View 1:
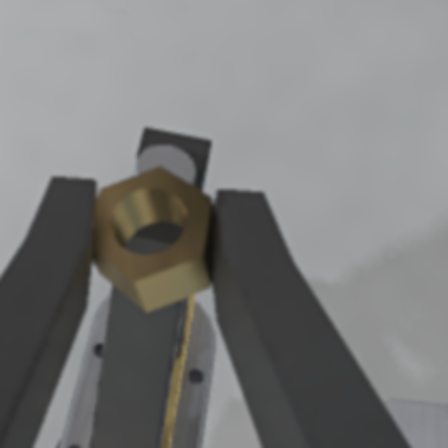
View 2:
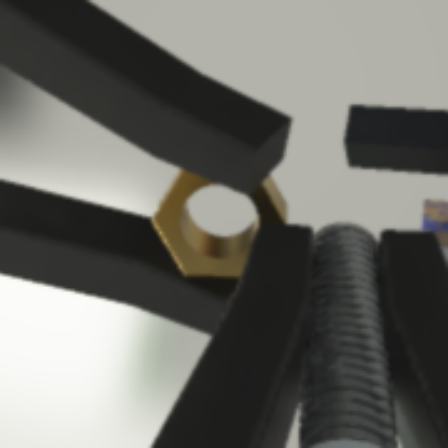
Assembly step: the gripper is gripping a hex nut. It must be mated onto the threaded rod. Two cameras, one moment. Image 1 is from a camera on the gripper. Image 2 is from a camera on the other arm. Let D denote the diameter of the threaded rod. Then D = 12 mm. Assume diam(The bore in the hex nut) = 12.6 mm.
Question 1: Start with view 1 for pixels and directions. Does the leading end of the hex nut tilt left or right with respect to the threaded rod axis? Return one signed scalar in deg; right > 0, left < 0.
14

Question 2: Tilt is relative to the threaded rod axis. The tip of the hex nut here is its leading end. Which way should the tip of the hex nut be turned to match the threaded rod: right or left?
Left

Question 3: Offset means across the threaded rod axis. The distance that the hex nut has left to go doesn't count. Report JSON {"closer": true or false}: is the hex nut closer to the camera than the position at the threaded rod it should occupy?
{"closer": true}

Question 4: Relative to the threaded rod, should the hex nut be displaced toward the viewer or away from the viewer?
Away from the viewer
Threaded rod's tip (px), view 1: x=165, y=167
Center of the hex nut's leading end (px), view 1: x=159, y=252
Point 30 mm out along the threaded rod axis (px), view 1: x=178, y=58
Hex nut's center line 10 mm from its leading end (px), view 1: x=148, y=221
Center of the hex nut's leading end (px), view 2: x=219, y=222
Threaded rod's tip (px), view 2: x=343, y=251
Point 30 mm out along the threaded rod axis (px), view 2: x=341, y=157
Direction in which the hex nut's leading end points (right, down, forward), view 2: [-0.04, 0.20, -0.98]
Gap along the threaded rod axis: 2.7 mm
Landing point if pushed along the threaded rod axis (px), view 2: x=217, y=231
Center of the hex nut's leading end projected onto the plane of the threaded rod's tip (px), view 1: x=158, y=260
